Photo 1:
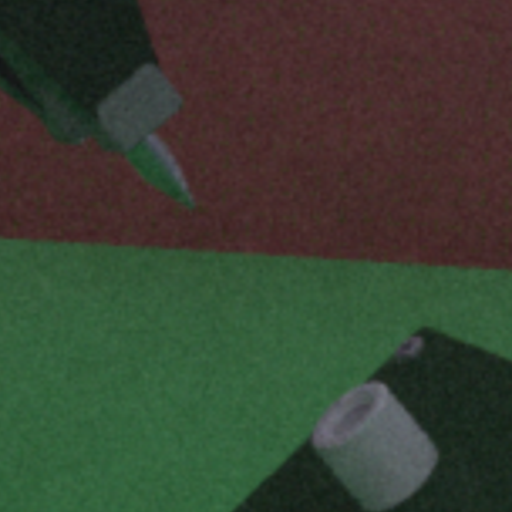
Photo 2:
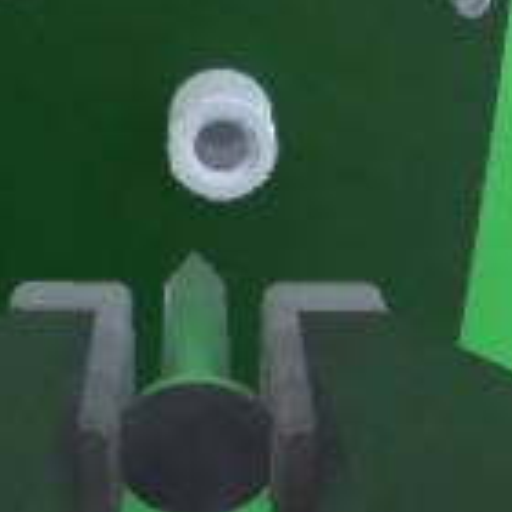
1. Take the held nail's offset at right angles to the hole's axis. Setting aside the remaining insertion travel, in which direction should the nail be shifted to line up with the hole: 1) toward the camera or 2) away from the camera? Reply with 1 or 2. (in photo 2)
2
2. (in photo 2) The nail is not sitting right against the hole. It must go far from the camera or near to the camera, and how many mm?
Far from the camera, by 2.6 mm.
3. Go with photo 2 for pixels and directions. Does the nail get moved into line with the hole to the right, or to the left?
right
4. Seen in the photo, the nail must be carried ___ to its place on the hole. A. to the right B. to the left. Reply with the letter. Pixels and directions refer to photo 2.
A
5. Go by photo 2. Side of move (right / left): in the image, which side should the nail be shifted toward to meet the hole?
Right
